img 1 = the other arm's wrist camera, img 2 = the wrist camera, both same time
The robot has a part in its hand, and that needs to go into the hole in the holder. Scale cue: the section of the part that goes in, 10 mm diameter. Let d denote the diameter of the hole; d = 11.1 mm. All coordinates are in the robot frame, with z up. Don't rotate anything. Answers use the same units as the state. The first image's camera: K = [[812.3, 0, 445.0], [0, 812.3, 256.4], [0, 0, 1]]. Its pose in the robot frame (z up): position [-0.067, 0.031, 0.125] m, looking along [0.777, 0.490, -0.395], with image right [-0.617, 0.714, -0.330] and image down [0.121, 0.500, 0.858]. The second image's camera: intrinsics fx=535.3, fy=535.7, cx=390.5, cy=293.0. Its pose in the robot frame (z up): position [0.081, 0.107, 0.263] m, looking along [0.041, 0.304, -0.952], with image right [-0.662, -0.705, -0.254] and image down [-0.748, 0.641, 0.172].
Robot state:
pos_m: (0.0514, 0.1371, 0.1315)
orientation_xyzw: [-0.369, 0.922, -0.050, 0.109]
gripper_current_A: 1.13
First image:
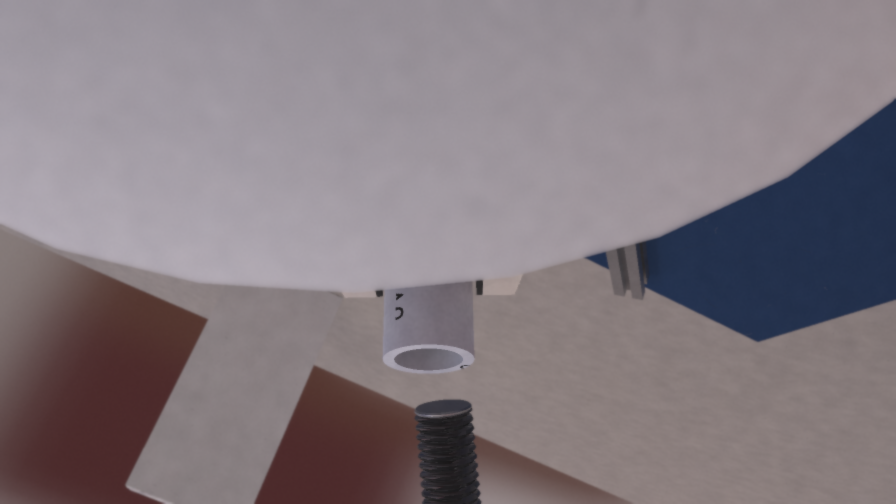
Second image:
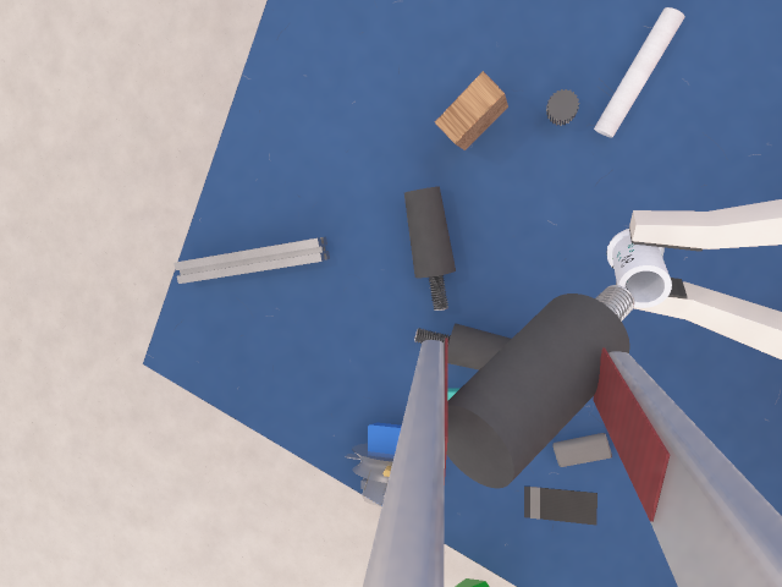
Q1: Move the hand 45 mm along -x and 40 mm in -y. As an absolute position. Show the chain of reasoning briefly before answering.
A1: Now at (0.0514, 0.1371, 0.1315)
Move by (-0.0450, -0.0400, 0.0000)
x: 0.0514 - 0.0450 = 0.0064
y: 0.1371 - 0.0400 = 0.0971
z: 0.1315 + 0.0000 = 0.1315
Answer: (0.0064, 0.0971, 0.1315)

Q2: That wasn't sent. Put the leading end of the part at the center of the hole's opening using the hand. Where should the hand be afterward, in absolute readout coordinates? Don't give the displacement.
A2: (0.0485, 0.1293, 0.1269)
